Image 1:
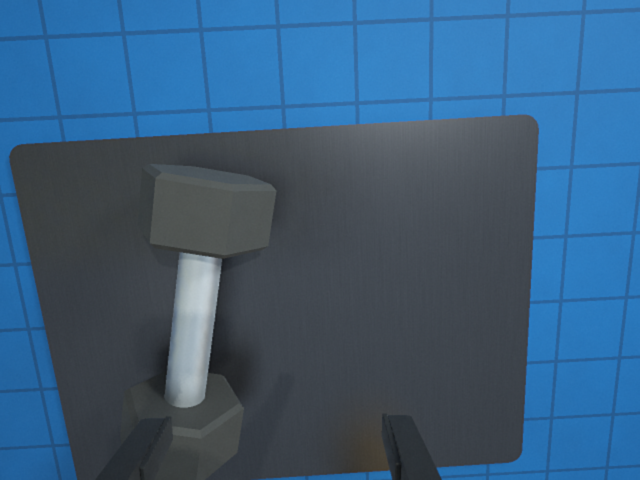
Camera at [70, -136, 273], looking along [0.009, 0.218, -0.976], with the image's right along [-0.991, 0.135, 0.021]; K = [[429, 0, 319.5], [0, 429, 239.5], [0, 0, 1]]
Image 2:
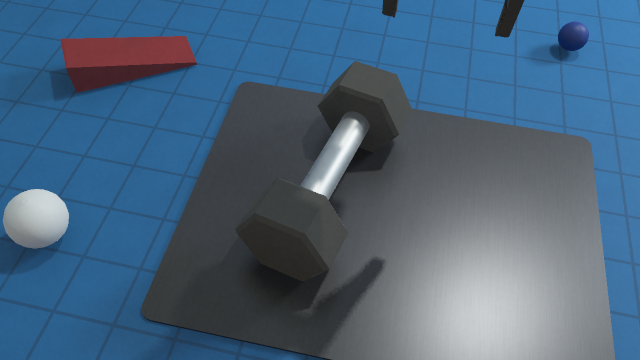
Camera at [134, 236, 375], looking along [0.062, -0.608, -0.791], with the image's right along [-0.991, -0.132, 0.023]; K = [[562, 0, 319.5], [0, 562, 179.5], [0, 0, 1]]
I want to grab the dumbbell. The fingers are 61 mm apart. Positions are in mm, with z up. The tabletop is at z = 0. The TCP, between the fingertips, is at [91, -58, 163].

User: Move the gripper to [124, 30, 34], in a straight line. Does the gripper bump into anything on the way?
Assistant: Yes

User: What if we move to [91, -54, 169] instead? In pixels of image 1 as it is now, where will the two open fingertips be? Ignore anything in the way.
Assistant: [168, 454] and [386, 451]
